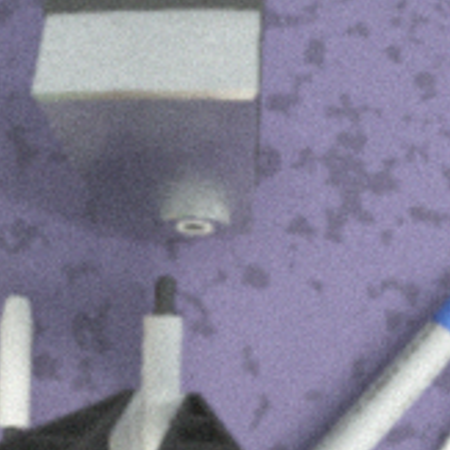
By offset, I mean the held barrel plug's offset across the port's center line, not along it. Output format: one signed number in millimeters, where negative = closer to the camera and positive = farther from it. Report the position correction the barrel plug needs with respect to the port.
-5.3
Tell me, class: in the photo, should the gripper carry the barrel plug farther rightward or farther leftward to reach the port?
It should carry it farther rightward.
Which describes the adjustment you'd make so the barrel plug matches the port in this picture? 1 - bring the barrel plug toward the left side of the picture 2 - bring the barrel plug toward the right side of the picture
2
